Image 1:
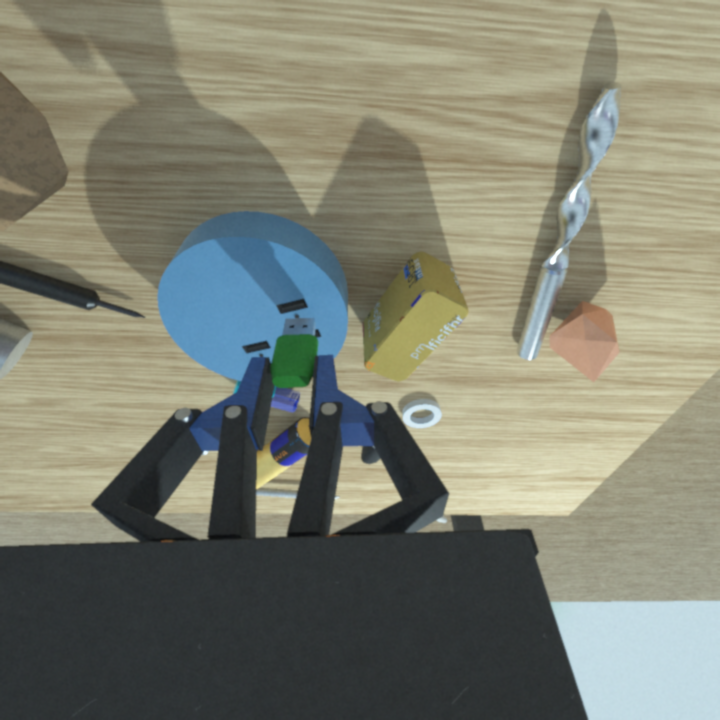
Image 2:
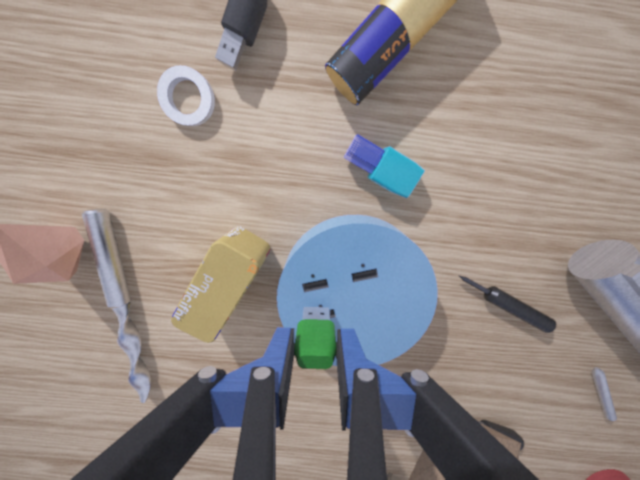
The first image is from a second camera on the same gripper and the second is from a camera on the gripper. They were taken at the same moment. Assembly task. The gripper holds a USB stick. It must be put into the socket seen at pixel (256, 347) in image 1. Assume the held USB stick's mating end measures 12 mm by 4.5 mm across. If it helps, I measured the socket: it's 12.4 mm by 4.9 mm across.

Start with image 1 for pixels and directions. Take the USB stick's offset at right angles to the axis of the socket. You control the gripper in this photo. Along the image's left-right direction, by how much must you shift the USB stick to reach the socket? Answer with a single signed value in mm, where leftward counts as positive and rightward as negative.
+16.1 mm
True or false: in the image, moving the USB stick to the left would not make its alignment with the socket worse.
True
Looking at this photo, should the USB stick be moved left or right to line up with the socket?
It should be moved left.
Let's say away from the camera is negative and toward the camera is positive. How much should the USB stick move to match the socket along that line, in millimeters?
-23.1 mm
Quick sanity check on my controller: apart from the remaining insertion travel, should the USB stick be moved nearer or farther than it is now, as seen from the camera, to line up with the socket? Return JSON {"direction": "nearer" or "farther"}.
{"direction": "farther"}
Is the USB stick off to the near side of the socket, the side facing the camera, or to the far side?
near
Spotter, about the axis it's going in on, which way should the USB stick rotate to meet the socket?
Counterclockwise
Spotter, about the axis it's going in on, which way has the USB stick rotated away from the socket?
Clockwise
